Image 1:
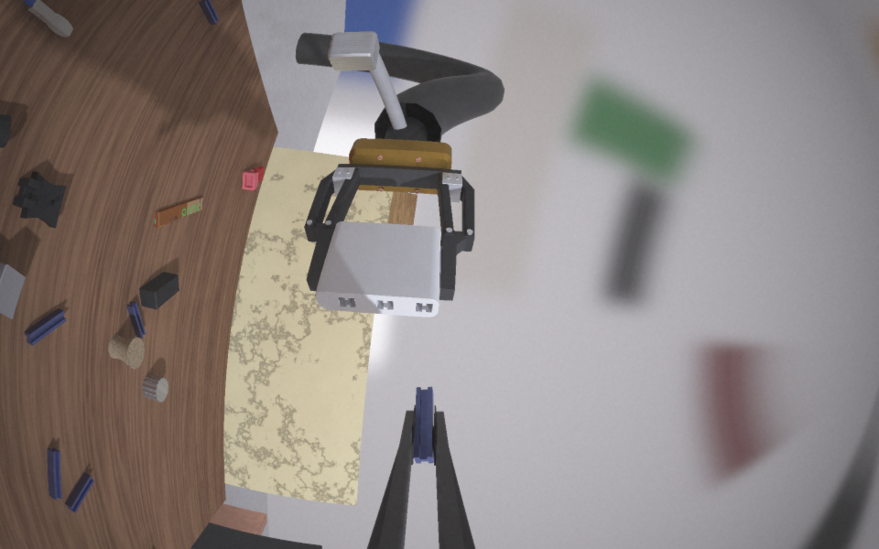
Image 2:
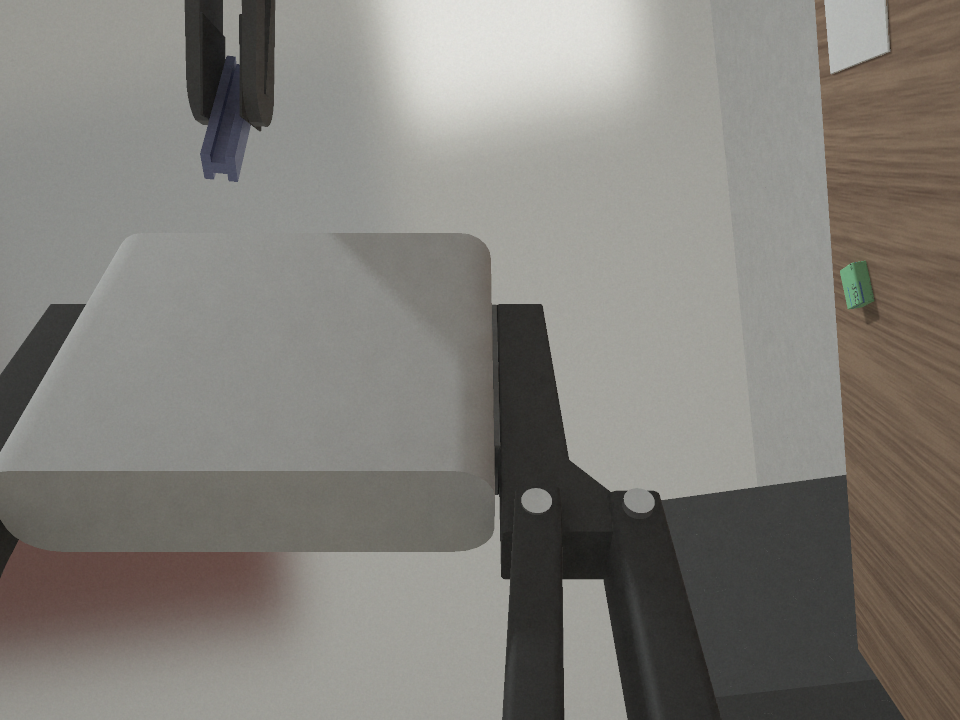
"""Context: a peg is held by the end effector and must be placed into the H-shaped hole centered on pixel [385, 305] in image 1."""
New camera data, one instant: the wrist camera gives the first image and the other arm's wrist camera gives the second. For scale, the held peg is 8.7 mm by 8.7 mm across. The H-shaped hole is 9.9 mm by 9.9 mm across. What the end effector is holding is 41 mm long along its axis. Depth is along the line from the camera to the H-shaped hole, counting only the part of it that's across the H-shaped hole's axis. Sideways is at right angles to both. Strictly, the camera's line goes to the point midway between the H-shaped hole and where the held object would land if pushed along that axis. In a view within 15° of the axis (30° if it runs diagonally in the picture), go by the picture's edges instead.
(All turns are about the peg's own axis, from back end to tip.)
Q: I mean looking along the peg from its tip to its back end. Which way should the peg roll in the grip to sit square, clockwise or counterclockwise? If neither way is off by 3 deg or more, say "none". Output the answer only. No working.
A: Counterclockwise
